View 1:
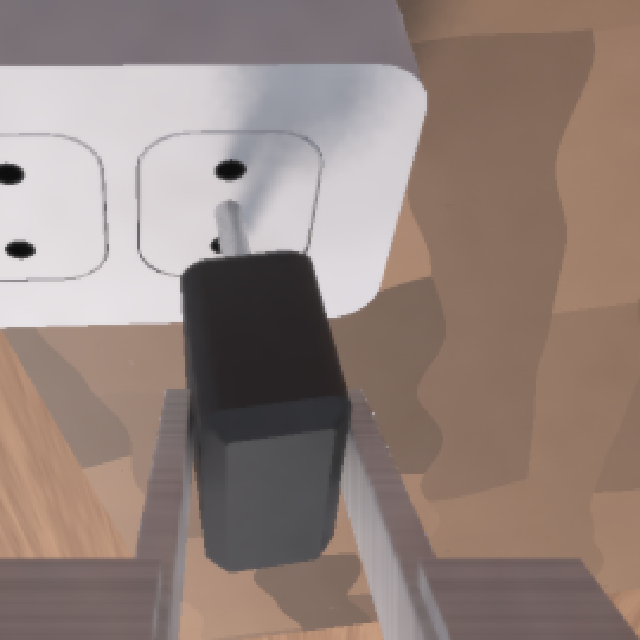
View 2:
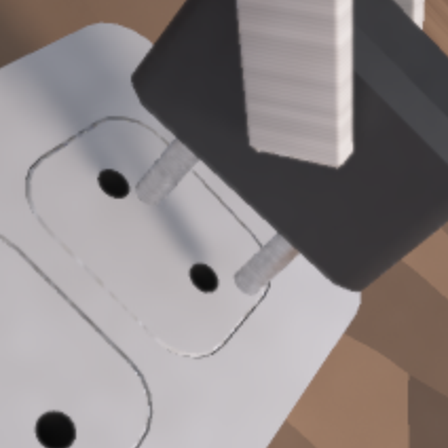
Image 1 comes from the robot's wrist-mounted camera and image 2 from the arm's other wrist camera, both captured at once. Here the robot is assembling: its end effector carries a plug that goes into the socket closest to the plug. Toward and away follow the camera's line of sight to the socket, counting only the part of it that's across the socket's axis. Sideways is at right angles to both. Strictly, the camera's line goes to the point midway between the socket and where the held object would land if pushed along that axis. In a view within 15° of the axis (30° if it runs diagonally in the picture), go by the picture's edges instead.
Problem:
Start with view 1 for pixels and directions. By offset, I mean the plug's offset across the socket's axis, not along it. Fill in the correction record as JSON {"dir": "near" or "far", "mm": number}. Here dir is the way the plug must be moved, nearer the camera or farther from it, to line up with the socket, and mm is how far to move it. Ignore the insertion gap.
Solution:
{"dir": "near", "mm": 5}
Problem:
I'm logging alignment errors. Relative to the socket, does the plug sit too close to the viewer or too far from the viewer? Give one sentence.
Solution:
It sits too far from the viewer.
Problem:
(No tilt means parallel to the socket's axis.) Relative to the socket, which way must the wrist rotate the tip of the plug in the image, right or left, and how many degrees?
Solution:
Right, 5 degrees
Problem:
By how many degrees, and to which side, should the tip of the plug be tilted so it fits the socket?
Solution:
5° to the right
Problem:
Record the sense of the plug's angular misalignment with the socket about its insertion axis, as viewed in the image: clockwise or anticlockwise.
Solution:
anticlockwise
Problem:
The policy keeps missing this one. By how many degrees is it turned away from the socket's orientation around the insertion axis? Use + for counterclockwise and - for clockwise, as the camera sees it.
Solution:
3°
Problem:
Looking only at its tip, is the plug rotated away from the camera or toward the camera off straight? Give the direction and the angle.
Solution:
Away from the camera, 3°
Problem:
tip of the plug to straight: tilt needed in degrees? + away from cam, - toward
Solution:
-3°
